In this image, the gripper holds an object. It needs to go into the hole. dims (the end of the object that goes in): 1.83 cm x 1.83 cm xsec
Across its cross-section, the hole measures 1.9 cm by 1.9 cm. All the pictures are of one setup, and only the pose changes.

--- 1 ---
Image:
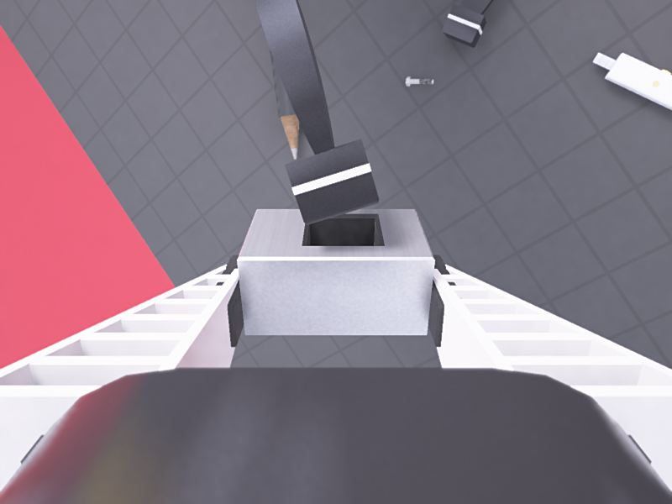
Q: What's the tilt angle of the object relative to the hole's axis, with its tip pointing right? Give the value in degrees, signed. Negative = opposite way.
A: 18
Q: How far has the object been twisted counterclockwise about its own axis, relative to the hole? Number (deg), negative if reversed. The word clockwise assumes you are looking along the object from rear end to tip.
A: 0
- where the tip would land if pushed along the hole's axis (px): (342,240)

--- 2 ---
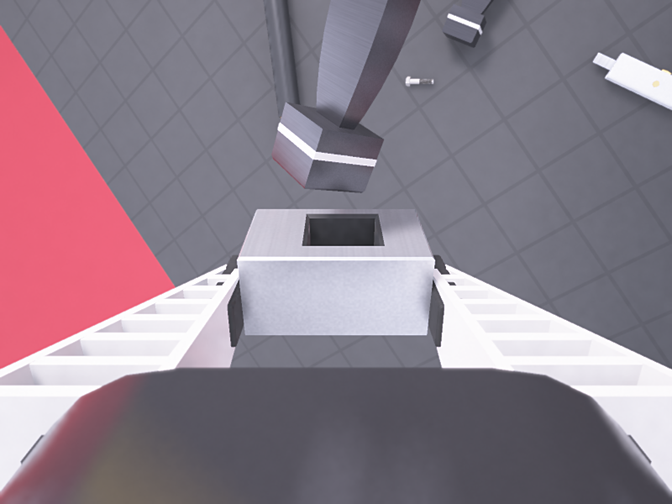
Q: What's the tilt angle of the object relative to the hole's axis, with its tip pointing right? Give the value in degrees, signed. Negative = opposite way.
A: -18
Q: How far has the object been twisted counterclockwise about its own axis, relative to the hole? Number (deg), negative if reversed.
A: 33
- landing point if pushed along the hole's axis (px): (318,229)

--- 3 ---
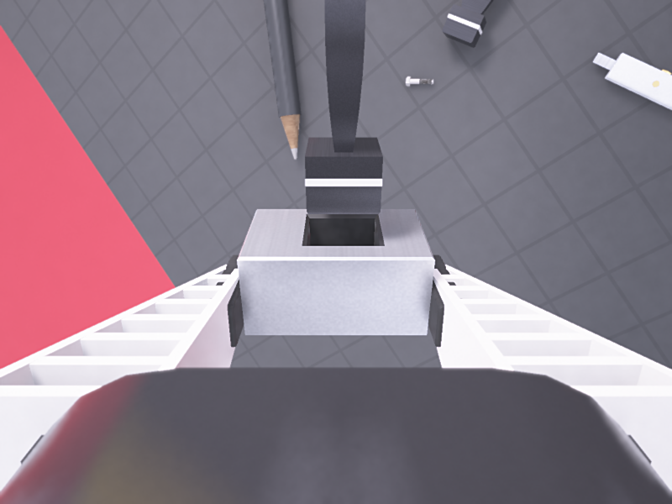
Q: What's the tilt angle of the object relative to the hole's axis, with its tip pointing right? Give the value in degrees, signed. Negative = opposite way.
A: 0
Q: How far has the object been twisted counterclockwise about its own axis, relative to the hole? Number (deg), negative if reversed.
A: 0
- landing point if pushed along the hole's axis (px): (342,228)

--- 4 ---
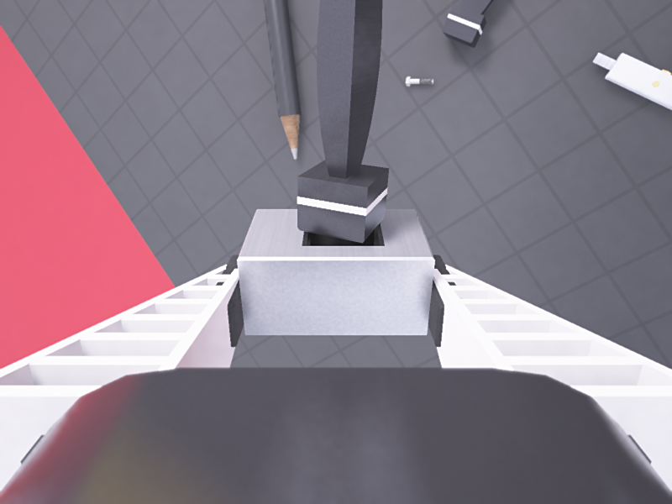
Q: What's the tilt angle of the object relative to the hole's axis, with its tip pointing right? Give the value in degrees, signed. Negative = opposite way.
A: -2
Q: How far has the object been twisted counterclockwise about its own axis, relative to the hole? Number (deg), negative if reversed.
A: -22
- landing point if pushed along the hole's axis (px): (342,228)

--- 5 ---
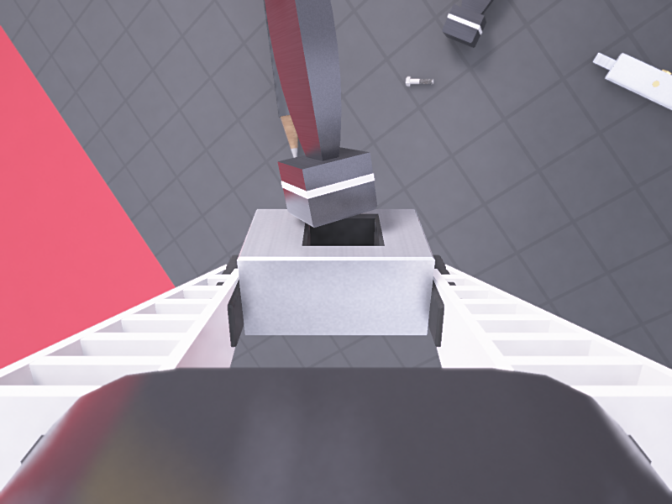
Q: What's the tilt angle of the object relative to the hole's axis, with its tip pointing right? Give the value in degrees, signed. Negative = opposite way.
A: 9
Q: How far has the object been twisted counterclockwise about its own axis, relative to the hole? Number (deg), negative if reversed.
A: 26
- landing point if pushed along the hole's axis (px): (331,228)

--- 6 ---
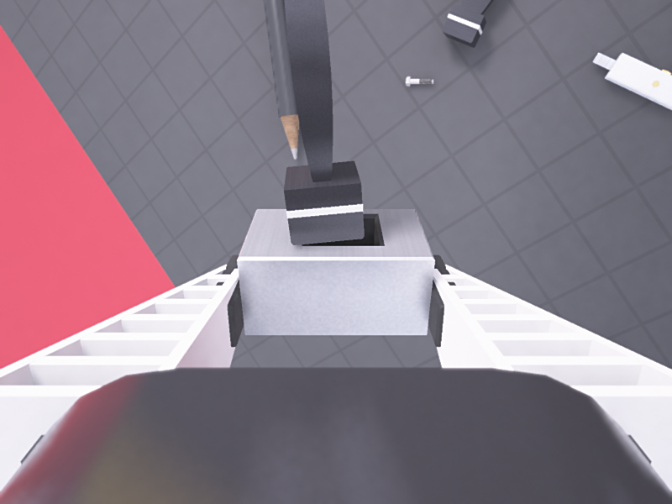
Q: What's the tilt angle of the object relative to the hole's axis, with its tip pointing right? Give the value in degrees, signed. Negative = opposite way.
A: 5
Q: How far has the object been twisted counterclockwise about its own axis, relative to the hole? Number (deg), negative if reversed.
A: 3
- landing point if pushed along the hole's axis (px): (326,232)

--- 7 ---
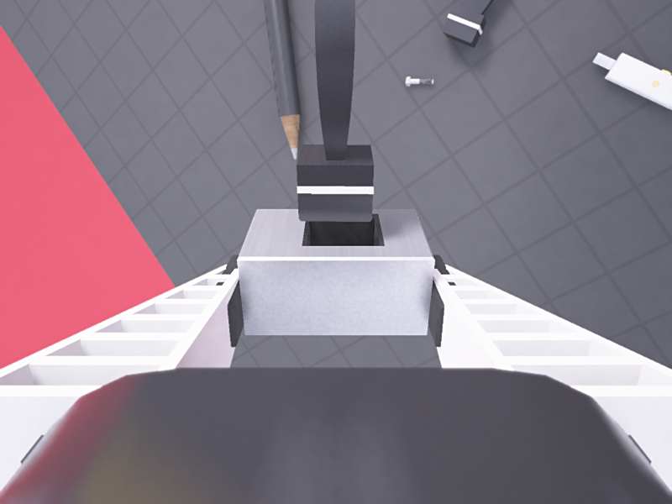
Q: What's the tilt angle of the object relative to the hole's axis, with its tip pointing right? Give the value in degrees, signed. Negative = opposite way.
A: 0
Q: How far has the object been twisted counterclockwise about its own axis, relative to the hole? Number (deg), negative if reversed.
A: -1
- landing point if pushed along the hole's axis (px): (336,228)
